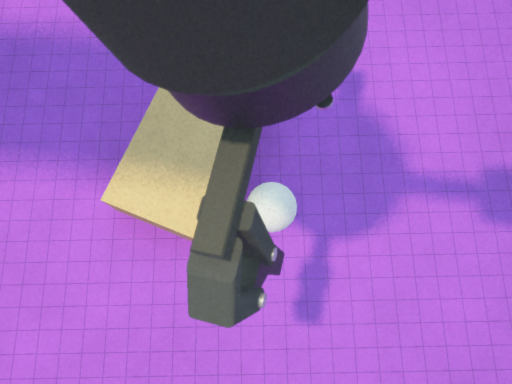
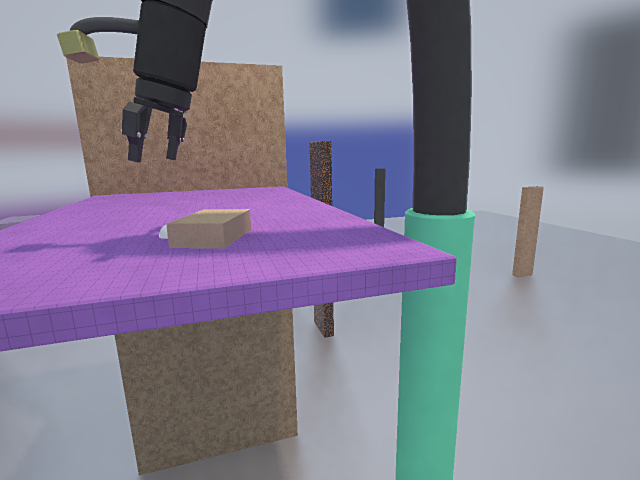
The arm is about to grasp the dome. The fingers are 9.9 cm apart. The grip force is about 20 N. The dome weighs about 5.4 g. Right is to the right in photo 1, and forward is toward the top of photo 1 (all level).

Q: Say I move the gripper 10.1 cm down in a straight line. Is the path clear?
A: No
